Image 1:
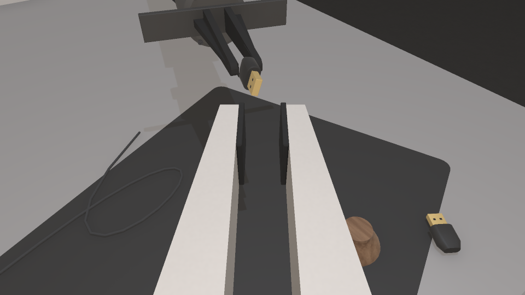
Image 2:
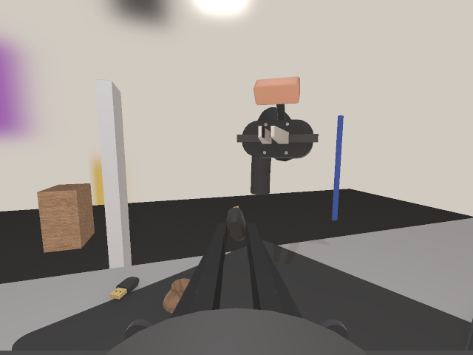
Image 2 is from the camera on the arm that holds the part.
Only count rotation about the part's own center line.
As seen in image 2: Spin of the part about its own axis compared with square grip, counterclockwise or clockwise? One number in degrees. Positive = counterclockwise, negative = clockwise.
17
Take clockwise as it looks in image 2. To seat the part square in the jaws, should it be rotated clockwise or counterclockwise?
Clockwise
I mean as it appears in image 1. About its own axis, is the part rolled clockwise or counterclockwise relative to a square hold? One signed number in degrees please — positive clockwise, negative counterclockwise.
17
